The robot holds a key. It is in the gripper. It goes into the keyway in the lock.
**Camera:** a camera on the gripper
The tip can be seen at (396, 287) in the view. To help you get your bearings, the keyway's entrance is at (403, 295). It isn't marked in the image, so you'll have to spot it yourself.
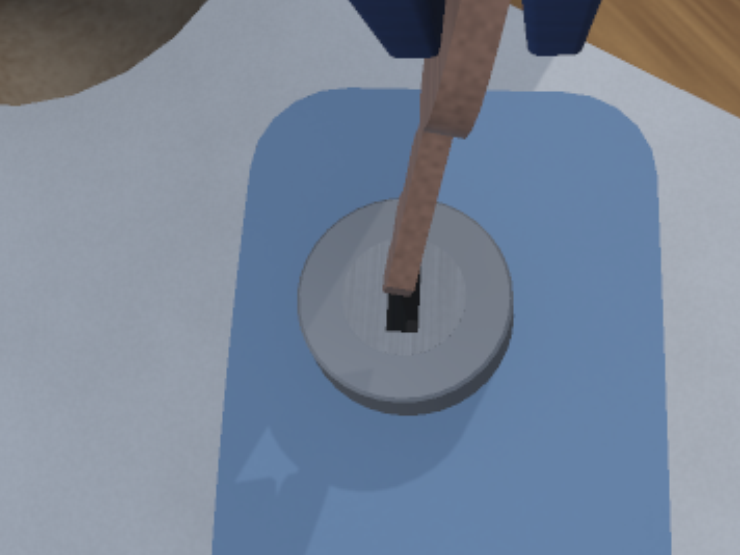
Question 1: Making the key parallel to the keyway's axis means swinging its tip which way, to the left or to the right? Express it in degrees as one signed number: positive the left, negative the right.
-22

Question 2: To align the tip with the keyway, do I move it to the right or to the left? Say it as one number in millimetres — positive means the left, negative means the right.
-0.6

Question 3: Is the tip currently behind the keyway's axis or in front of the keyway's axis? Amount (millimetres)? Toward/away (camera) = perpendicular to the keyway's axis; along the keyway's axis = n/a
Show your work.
Tip at (396, 287), keyway at (403, 295)
Gap along the axis ≈ 6.5 mm
Pushed straight in, it lands at (401, 307)
Its miss has a component of 10.7 px toward the viewer
Scale that way ≈ 8.65 px/mm
Offset = 10.7 / 8.65 = 1.2 mm
So: In front, 1.2 mm

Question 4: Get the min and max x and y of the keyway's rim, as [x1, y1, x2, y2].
[385, 259, 421, 332]

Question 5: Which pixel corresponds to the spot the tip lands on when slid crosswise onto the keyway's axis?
(398, 275)

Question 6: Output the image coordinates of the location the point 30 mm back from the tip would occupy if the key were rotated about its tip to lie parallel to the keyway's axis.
(362, 161)
